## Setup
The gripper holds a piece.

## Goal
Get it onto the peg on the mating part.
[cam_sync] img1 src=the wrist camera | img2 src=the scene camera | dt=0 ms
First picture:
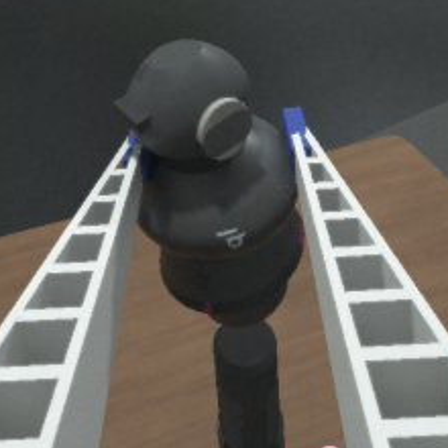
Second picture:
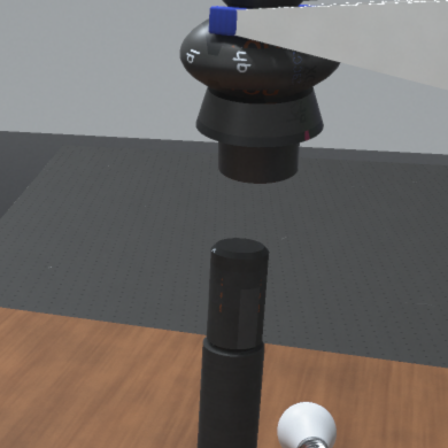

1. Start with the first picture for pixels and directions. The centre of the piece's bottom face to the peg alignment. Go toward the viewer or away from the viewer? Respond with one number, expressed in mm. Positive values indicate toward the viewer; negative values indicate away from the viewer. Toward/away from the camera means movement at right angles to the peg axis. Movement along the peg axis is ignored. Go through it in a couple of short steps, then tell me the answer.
The first picture: bottom at [243, 281], peg at [244, 339]
The second picture: bottom at [258, 167], peg at [240, 245]
Let g be the gap along the axis, d the offset away from the first picture's camera, and s the offset to the right in the first picture
s ≈ 1.0 mm
In the first picture it looks 15.1 mm out along the axis: 0.6 g + 0.8 d = 15.1
In the second picture it looks 29.5 mm out along the axis: 0.95 g + 0.13 d + 0.28 s = 29.5
Solving: g = 31.4 mm, d = -4.7 mm
So: -4.7
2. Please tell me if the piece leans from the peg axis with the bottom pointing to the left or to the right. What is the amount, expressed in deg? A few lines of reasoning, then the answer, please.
Bottom at [243, 281]
50 mm back along its center line: [206, 158]
If it were straight, that would be at [234, 151]
The difference has a component of 28.7 px to the left
At about 3.34 px/mm, that's 28.7 / 3.34 = 8.6 mm
Its rear end leans asin(8.6 / 50) = 10° that way, so its bottom points to the right
So: right, 10 degrees
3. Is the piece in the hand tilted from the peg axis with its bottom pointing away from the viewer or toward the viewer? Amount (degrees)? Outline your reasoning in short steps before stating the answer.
If it were straight, the piece would be seen about 42° from end-on
It's seen about 41° from end-on
Its rear end leans 42 - 41 = 1° toward the viewer, so its bottom points away from the viewer
So: away, 1 degree
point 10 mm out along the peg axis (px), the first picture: [242, 317]
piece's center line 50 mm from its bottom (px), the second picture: [261, 35]
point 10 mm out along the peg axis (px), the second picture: [242, 220]
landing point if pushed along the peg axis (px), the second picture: [252, 246]
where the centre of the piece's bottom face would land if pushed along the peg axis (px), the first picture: [248, 352]
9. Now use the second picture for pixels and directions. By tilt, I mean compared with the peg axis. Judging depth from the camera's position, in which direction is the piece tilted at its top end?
Toward the camera's position
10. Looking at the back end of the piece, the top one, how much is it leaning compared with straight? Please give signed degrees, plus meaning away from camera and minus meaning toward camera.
-10°
